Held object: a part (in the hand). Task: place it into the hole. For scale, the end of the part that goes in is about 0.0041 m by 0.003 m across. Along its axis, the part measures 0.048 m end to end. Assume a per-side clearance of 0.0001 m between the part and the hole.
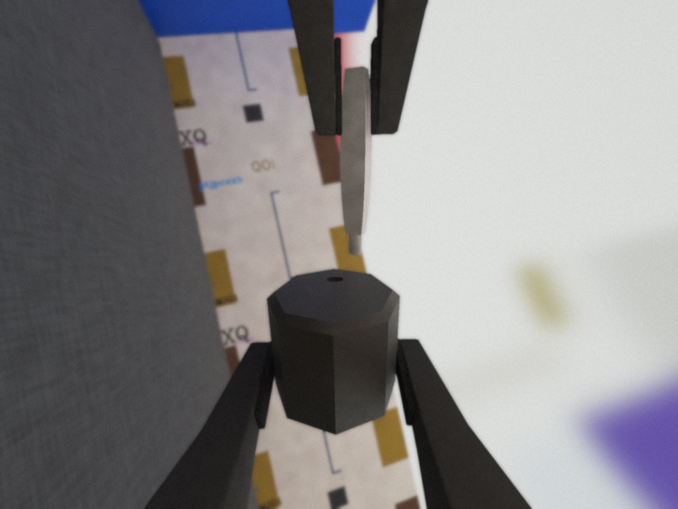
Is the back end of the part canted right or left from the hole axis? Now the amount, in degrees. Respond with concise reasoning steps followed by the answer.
Tip at x=355, y=253
30 mm back along its center line: x=356, y=146
If it were straight, that would be at x=355, y=146
The difference has a component of 0.7 px right
At about 3.78 px/mm, that's 0.7 / 3.78 = 0.2 mm
Its back end leans asin(0.2 / 30) = 0° that way
So: 0°
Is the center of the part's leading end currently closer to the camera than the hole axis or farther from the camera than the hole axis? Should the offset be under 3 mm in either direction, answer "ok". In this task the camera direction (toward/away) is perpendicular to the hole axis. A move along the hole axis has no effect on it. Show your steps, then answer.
Tip at x=355, y=253, hole at x=334, y=279
Gap along the axis ≈ 3.7 mm
Pushed straight in, it lands at x=355, y=265
Its miss has a component of 13.9 px farther from the camera
Scale that way ≈ 1.34 px/mm
Offset = 13.9 / 1.34 = 10.4 mm
So: farther
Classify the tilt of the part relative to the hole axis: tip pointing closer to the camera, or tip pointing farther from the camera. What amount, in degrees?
0°
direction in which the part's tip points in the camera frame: [0.01, 0.95, 0.33]
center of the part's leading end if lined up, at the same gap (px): x=334, y=266
